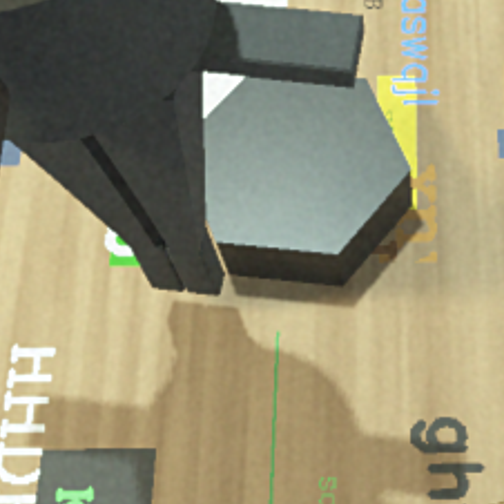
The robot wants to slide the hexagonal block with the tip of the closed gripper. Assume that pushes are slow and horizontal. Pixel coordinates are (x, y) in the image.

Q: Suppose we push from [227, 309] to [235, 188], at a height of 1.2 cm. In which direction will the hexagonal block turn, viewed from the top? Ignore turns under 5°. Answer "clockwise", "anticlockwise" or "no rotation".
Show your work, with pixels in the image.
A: In the image, it goes mostly up.
The center of mass is at [297, 176].
The push's line passes left of the center of mass.
Pushing up, left of the center of mass, turns it clockwise.
Answer: clockwise
